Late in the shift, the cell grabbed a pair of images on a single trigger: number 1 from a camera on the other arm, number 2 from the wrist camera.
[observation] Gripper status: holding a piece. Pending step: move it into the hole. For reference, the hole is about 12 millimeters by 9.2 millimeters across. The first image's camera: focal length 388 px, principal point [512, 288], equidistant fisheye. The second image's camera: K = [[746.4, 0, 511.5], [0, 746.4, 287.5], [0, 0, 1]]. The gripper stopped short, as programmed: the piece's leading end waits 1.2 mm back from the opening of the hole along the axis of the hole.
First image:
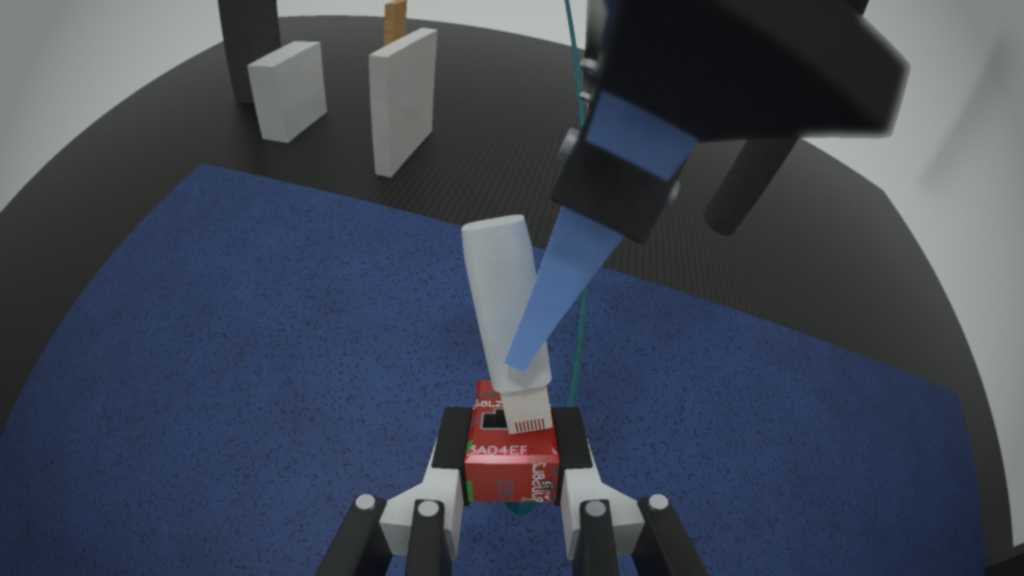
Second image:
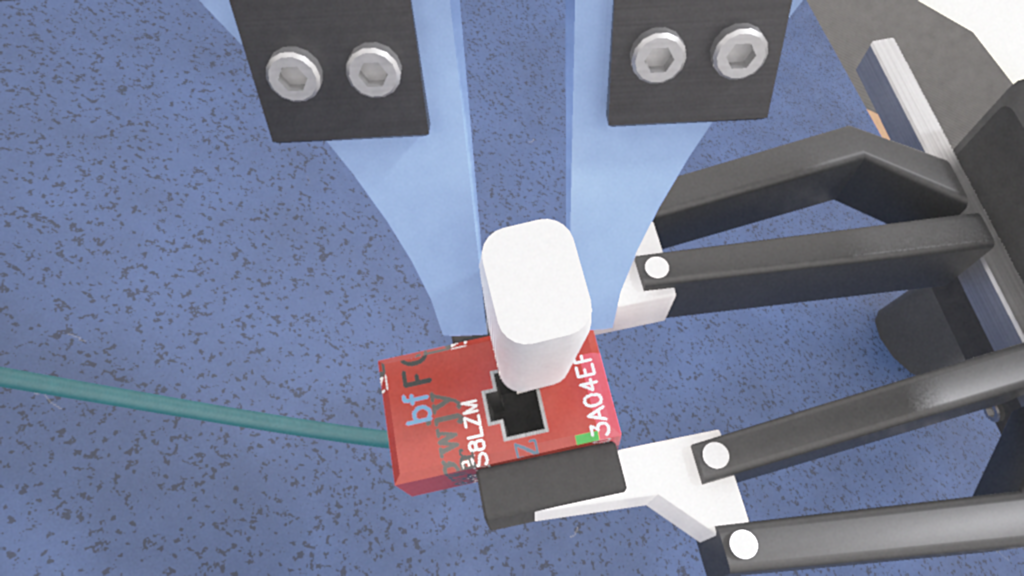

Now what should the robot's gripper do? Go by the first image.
Tilt the piece's back end 9° right and 3° away from the camera, pivoting on its tip. Move the piece 7.1 mm left and 2.9 mm away from the camera. Then guide it straight in.
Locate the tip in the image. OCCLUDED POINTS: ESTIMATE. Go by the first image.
[530, 423]
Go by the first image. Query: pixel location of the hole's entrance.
[504, 420]
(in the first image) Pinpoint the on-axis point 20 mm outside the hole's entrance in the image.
[503, 358]
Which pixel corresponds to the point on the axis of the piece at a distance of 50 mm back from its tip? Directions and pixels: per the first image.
[496, 244]
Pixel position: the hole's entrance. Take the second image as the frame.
[518, 400]
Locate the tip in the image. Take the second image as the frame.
[526, 358]
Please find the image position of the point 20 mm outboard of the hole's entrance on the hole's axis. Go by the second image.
[508, 368]
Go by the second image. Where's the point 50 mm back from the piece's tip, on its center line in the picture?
[534, 291]
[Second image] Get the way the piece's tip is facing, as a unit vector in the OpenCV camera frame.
[0.00, 0.25, 0.97]
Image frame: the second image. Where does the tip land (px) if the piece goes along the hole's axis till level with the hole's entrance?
[527, 360]
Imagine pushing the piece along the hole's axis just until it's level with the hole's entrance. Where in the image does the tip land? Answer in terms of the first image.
[530, 427]
